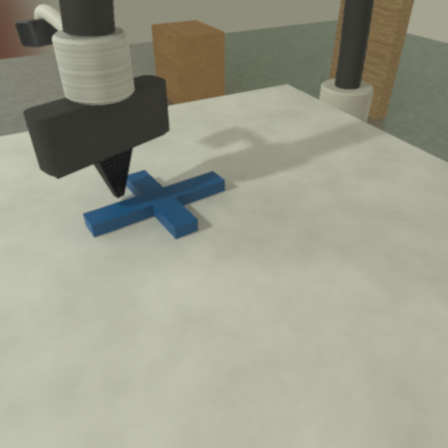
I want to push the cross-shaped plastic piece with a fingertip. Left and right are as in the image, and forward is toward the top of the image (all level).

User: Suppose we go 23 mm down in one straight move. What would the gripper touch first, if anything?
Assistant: The table
